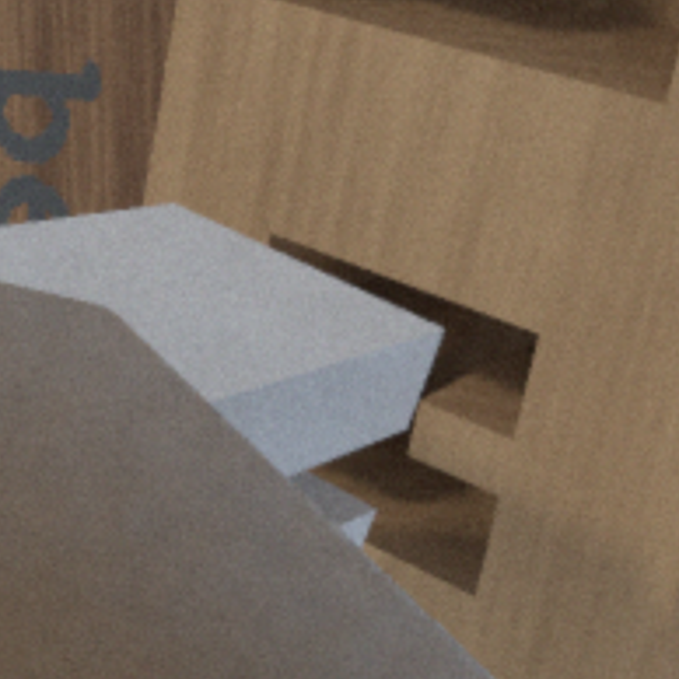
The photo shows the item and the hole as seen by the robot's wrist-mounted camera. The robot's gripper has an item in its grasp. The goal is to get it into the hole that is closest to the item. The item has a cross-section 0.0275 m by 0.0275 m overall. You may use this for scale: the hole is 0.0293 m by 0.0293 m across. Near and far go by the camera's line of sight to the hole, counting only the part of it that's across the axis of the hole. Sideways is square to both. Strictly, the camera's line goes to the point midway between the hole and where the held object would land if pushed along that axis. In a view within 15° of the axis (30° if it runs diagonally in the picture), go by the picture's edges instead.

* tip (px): [254, 396]
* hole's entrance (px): [369, 408]
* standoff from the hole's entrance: 26.4 mm
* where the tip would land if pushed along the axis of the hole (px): [389, 333]

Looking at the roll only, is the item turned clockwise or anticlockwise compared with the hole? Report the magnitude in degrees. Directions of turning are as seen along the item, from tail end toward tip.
clockwise, 4.8°

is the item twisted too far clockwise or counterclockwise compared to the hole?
clockwise

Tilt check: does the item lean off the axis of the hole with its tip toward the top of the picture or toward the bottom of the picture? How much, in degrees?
down, 3.2°

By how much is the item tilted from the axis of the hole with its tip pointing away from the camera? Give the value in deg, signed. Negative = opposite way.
+7.2

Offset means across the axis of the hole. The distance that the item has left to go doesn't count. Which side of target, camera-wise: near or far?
Near.
